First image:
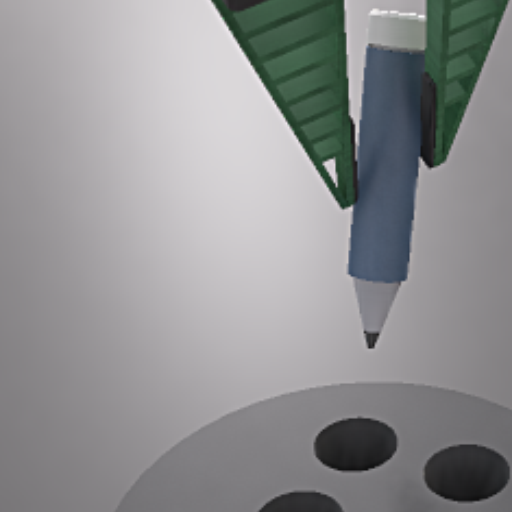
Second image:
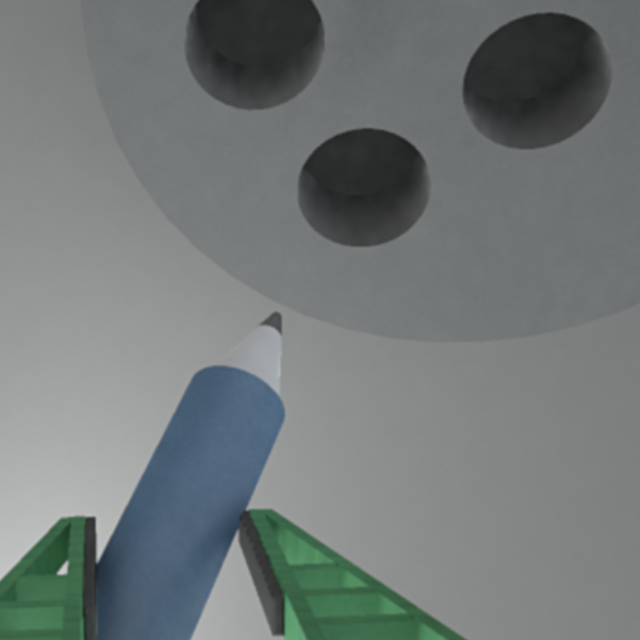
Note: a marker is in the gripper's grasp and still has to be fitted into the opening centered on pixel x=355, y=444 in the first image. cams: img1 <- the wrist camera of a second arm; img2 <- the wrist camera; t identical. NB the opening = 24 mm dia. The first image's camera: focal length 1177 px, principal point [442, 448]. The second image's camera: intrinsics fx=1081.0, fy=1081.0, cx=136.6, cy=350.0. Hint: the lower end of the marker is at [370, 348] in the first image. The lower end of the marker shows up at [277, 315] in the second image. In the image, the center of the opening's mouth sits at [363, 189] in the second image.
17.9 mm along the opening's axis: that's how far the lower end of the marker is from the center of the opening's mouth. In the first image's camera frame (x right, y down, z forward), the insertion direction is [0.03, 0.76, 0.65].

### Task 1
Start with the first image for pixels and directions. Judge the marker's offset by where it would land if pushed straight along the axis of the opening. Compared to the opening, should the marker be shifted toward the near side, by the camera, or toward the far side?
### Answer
Toward the near side, 20.8 mm.
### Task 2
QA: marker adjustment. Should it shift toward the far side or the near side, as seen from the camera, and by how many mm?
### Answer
Near side, 20.8 mm
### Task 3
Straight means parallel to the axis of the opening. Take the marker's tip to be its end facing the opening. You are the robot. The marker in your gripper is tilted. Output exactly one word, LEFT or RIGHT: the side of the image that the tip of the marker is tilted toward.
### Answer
LEFT
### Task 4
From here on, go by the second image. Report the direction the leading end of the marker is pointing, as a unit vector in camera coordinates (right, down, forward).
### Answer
[0.39, -0.70, 0.60]
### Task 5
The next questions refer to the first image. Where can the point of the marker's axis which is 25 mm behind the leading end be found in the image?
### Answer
[378, 262]
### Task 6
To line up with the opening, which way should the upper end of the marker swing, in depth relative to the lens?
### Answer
Toward the lens
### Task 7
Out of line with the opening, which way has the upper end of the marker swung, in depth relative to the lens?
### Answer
Away from the lens
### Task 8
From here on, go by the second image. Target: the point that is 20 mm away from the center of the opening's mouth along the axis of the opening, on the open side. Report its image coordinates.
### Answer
[367, 243]
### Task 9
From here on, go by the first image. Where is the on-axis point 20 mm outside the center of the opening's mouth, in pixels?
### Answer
[350, 387]
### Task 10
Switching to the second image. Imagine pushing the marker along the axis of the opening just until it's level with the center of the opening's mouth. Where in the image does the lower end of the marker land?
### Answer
[279, 264]
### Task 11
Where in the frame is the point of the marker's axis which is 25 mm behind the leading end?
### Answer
[229, 417]
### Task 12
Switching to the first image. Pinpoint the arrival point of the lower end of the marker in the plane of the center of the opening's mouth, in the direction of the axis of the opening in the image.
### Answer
[374, 397]
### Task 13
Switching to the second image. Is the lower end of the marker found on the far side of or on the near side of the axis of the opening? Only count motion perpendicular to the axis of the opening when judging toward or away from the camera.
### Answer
Far side
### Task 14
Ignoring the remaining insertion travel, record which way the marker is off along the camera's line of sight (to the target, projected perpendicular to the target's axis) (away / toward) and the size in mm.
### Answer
Away, 15.3 mm
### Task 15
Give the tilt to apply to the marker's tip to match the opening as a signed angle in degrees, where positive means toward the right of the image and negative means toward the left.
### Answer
-17°
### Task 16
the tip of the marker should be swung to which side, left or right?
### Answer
left
